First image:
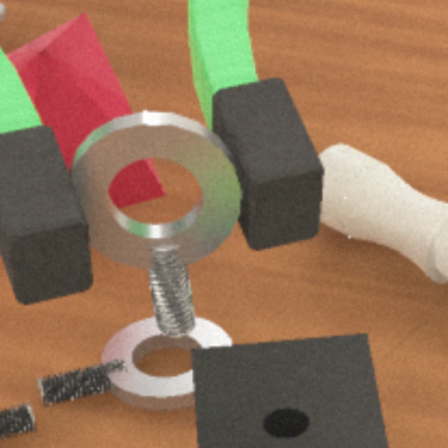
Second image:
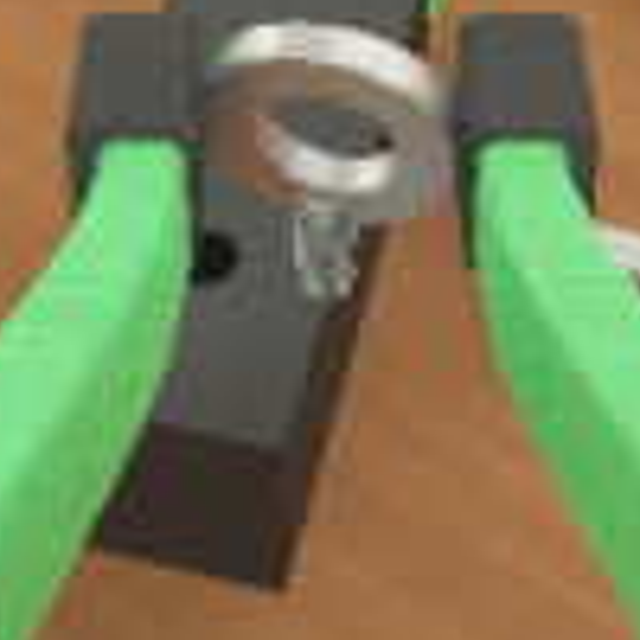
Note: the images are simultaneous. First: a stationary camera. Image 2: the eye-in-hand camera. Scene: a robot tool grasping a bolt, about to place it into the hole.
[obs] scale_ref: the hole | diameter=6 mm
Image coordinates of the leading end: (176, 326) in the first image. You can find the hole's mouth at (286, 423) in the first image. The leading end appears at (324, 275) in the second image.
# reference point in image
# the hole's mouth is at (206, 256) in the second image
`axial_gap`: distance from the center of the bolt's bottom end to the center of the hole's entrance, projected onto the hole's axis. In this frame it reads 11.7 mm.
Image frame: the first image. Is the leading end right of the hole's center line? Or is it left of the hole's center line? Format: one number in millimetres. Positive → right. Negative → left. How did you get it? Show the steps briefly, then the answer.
Leading end at (176, 326), hole at (286, 423)
Gap along the axis ≈ 11.7 mm
Pushed straight in, it lands at (186, 397)
Its miss has a component of 96.9 px left
Scale that way ≈ 7.74 px/mm
Offset = 96.9 / 7.74 = 12.5 mm
So: -12.5
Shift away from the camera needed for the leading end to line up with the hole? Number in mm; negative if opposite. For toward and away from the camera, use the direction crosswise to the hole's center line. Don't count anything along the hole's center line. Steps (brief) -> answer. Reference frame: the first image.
The first image: leading end at (176, 326), hole at (286, 423)
The second image: leading end at (324, 275), hole at (206, 256)
Let g be the gap along the axis, d the offset away from the first image's camera, and s the offset to the right in the first image
s ≈ -12.5 mm
In the first image it looks 13.2 mm out along the axis: 0.76 g + 0.65 d + 0.02 s = 13.2
In the second image it looks -2.1 mm out along the axis: 0.57 g - 0.78 d + 0.26 s = -2.1
Solving: g = 11.7 mm, d = 7.1 mm
So: -7.1
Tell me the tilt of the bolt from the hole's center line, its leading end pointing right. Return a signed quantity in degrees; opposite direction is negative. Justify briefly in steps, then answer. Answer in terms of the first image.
Leading end at (176, 326)
30 mm back along its center line: (143, 118)
If it were straight, that would be at (150, 120)
The difference has a component of 6.7 px left
At about 8.79 px/mm, that's 6.7 / 8.79 = 0.8 mm
Its tail end leans asin(0.8 / 30) = 2° that way, so its leading end points right
So: 2
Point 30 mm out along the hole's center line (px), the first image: (270, 230)
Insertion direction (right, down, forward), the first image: [-0.02, 0.73, 0.69]
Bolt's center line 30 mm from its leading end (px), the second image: (335, 44)
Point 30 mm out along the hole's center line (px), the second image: (192, 36)
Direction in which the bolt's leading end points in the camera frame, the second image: [-0.02, 0.59, 0.80]
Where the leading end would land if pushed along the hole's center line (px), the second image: (323, 351)
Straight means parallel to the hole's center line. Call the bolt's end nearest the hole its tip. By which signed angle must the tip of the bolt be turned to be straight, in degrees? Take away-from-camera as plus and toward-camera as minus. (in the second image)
-2°
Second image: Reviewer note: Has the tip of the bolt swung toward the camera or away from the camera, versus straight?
The tip has swung 2° away from the camera.
